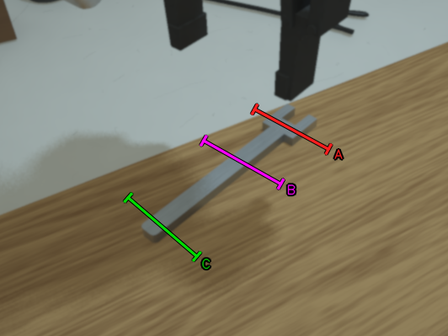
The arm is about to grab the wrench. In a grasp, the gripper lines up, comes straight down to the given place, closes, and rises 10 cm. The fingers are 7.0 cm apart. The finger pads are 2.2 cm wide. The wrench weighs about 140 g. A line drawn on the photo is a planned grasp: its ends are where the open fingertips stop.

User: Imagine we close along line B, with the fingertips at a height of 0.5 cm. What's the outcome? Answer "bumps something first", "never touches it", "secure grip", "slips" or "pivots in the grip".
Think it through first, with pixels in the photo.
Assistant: Open fingertips: [203, 140] and [280, 184]
Way in: clear.
The fingers overlap it by 0.3 cm from their tips.
Width at the pads: 1.3 cm
Once gripped, the pads press on it head-on.
Weight: about 140 g
Center of mass: [240, 162], 0.1 cm horizontally from the middle of where it's gripped
The pads can hold that.
Answer: secure grip
